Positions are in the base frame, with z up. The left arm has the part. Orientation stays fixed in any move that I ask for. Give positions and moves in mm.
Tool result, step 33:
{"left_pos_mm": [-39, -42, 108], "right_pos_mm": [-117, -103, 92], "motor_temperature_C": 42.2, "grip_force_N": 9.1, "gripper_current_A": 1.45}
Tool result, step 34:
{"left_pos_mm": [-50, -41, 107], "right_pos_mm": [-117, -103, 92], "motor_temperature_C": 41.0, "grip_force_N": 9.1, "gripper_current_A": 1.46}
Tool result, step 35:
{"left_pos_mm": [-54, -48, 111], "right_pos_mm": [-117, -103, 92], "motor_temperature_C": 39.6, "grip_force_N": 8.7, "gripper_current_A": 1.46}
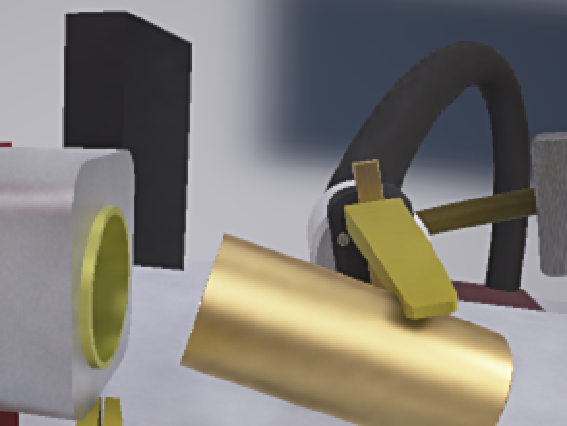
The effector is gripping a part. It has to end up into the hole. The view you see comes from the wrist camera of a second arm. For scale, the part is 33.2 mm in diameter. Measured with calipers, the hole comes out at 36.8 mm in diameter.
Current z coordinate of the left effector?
111
